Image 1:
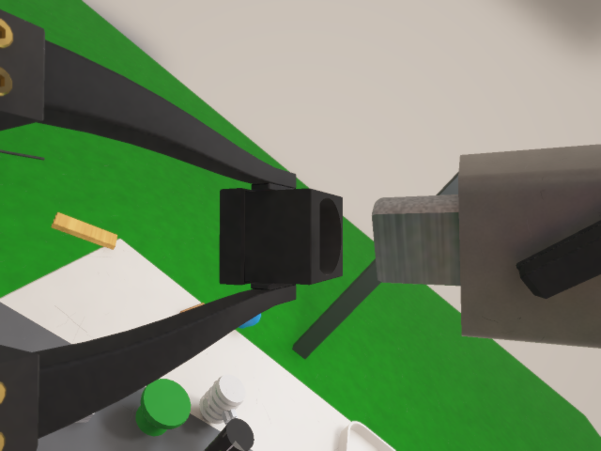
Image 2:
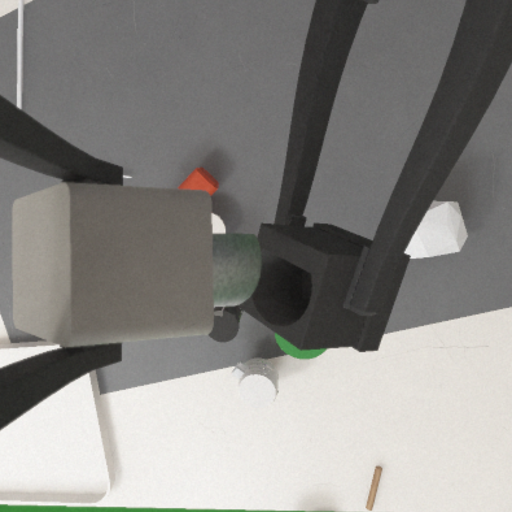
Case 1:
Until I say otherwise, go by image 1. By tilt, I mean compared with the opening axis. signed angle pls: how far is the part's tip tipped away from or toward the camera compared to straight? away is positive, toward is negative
-2°

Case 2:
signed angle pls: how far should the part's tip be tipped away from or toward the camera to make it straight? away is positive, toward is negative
+2°

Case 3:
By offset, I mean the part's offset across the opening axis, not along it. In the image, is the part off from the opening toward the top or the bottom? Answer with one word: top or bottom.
bottom

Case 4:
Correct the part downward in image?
No

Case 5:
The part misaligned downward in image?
Yes

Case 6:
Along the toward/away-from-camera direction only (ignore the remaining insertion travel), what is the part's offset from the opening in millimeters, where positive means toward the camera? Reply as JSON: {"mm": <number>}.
{"mm": 7.7}
